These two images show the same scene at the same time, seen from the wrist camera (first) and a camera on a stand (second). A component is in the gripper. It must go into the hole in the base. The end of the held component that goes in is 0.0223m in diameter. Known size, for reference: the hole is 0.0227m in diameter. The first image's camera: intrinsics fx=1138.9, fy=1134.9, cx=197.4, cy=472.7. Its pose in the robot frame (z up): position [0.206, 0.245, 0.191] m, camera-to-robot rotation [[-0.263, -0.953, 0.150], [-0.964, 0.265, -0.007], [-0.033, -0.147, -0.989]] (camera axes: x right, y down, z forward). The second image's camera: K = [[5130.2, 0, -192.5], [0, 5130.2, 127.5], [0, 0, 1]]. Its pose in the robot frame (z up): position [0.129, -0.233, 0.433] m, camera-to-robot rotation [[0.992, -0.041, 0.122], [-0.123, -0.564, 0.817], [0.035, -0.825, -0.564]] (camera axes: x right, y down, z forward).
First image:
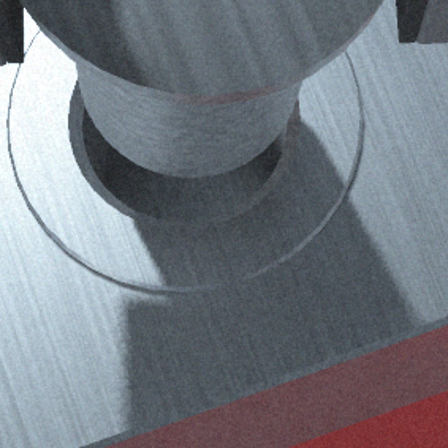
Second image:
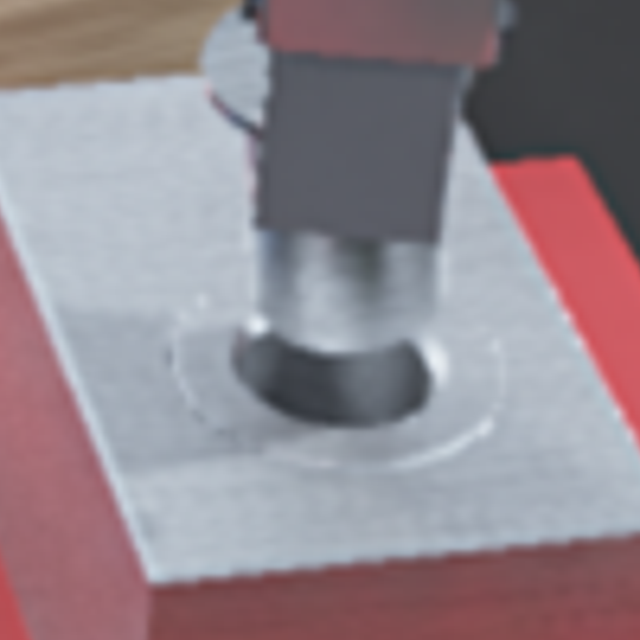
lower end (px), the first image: (189, 67)
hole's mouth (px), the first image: (183, 118)
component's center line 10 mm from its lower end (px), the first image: (192, 25)
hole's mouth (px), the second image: (338, 362)
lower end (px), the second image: (347, 290)
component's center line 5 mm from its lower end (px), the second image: (345, 256)
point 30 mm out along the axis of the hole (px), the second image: (363, 152)
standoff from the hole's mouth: 1.13 cm
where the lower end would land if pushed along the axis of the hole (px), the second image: (337, 368)
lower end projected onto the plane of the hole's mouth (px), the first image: (193, 118)
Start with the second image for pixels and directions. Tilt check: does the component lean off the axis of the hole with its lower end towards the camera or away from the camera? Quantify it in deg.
away, 4°
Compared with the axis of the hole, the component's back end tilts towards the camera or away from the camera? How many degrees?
towards, 4°
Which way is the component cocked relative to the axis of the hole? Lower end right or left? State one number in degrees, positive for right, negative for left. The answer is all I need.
+7
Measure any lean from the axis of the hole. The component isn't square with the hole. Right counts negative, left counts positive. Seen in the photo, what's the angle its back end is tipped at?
7°
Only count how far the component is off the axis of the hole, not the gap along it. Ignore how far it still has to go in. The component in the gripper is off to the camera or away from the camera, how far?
To the camera, 1.1 mm.
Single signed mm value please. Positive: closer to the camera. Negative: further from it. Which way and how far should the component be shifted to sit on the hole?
-1.1
